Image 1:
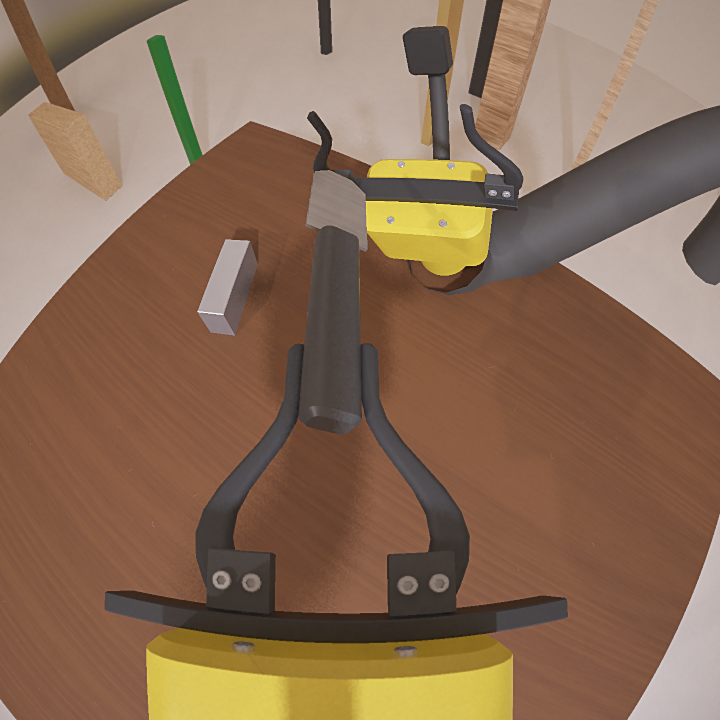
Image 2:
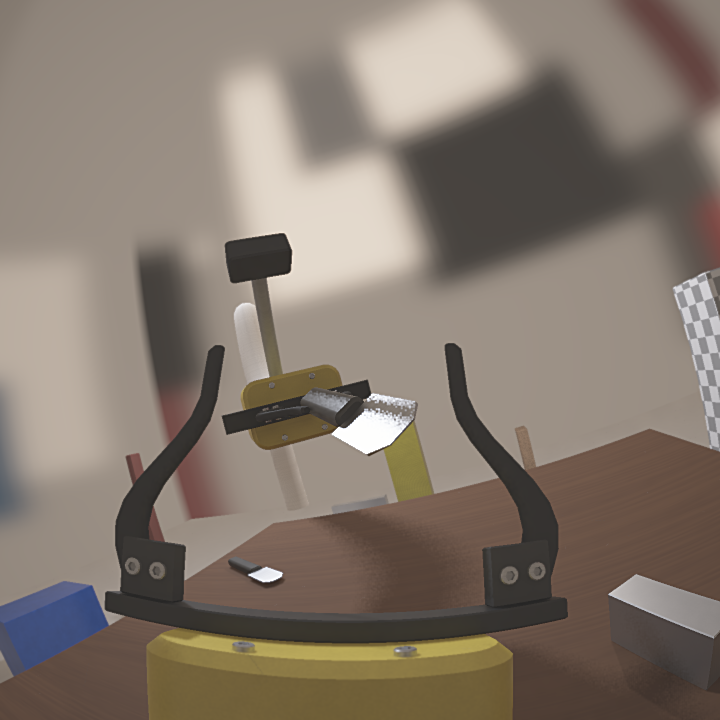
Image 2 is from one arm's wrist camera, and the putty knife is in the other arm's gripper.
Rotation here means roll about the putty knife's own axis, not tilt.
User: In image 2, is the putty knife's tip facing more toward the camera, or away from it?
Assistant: toward

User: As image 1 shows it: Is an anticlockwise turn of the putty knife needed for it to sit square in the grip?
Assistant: yes

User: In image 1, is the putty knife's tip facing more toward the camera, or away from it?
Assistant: away

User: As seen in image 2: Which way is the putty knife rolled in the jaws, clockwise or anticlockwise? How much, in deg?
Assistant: 30° anticlockwise

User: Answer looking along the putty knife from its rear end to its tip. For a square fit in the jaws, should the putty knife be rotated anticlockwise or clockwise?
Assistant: anticlockwise
